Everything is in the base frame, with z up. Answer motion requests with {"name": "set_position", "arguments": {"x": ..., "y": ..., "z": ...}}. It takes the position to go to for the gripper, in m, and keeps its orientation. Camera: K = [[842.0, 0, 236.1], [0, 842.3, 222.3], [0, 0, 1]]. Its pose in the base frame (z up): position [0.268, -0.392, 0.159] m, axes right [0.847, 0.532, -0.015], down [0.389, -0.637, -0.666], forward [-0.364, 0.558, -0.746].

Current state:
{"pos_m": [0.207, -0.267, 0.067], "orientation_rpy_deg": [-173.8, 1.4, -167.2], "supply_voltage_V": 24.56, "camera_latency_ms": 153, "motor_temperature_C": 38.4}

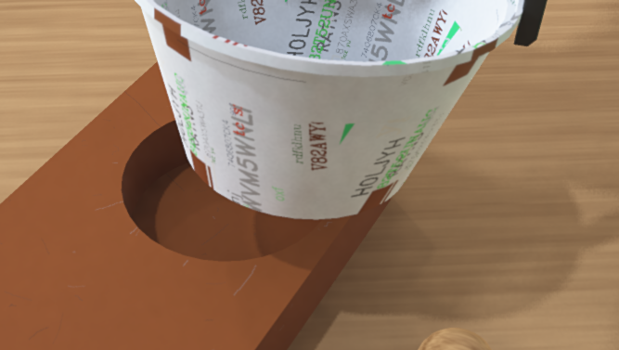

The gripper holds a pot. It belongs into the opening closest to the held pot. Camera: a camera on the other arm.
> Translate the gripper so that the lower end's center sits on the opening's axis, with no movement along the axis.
{"name": "set_position", "arguments": {"x": 0.190, "y": -0.269, "z": 0.067}}
